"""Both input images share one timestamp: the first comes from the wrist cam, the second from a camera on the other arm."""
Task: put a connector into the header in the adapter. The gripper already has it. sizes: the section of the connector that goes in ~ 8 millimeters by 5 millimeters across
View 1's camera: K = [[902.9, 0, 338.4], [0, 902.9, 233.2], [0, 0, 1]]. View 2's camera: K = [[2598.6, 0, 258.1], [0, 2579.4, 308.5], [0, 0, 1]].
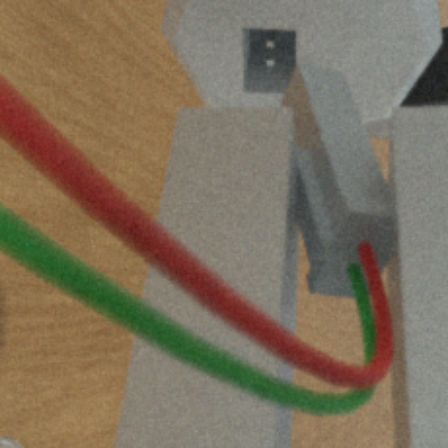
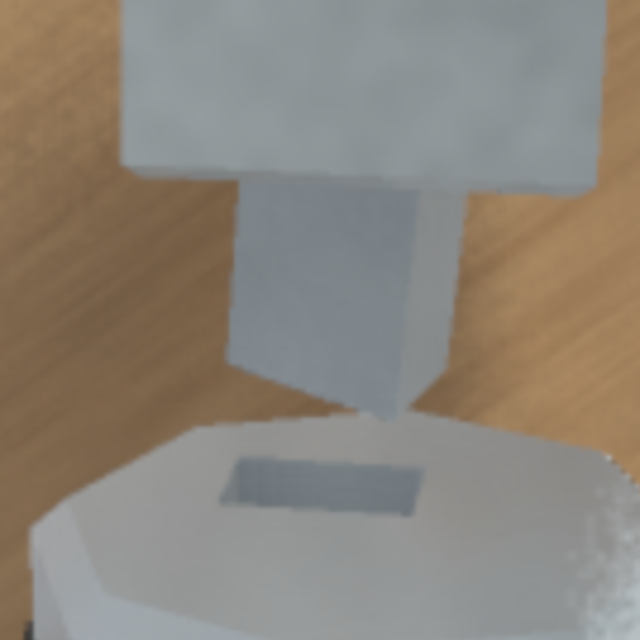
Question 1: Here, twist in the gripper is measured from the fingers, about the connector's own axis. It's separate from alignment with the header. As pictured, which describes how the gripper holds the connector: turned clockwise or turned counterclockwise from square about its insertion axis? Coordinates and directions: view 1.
It's held turned clockwise from square.
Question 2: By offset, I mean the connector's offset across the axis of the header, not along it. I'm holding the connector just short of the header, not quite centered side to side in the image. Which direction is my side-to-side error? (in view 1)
Rightward.
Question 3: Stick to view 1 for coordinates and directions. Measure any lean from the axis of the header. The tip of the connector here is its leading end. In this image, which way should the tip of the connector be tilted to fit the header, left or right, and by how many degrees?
Right, 12 degrees
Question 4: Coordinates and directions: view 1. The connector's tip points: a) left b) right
a
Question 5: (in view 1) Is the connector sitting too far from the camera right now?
No
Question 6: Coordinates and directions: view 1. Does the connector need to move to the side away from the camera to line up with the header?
Yes
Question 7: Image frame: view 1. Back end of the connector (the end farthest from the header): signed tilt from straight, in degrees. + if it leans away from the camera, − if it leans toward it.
-6°
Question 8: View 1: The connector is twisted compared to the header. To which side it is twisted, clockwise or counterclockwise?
Clockwise
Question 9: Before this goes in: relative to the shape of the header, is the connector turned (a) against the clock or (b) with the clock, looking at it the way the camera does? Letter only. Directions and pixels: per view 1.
b
